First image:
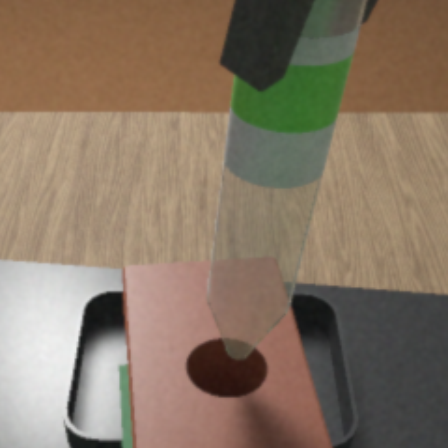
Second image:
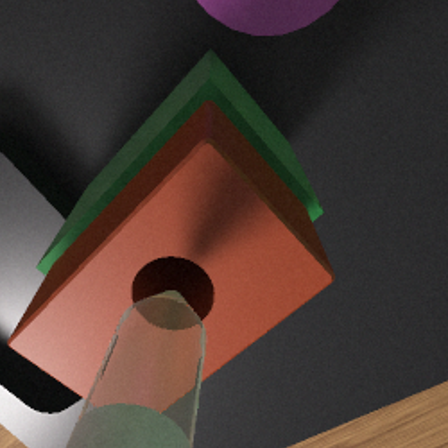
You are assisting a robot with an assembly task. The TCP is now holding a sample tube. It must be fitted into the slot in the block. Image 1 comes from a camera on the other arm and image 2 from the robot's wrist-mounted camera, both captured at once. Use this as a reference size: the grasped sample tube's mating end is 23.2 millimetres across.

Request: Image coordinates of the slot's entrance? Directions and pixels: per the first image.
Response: [226, 366]
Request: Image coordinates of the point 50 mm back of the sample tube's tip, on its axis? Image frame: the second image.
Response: [142, 410]
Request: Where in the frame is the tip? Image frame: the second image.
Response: [172, 298]
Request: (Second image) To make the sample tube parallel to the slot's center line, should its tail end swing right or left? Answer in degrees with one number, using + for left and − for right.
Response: -4
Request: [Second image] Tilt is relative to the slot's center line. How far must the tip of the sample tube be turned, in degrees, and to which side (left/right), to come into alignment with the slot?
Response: 4 degrees, left
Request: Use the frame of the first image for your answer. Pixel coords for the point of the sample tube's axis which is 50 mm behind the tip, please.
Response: [265, 206]
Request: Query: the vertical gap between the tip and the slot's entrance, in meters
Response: 0.009 m
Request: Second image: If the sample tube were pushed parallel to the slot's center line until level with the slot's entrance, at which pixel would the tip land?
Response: [174, 284]
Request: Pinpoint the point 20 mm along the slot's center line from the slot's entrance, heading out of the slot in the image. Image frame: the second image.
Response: [168, 329]
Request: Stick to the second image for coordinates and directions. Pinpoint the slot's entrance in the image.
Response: [173, 295]
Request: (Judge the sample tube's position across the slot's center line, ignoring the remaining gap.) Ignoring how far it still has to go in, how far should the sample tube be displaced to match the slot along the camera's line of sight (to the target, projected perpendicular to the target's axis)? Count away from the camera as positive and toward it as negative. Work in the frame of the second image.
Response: +4 mm
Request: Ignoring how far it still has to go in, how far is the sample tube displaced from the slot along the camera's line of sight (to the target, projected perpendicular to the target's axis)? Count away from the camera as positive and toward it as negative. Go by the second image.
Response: -4 mm
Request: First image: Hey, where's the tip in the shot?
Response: [237, 353]
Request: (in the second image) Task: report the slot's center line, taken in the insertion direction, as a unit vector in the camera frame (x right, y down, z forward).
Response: [0.00, -0.58, 0.81]
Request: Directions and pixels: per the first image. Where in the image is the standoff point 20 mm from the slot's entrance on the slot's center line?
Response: [231, 320]
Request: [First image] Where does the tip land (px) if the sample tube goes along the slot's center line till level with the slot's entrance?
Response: [235, 373]
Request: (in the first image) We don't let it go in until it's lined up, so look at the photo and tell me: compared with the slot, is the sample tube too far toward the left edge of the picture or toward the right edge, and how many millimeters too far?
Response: Toward the right edge, 3 mm
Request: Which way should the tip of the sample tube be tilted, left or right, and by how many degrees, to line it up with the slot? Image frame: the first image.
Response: Right, 3 degrees
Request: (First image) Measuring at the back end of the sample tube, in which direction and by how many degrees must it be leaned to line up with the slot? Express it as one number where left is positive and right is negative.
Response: +3°
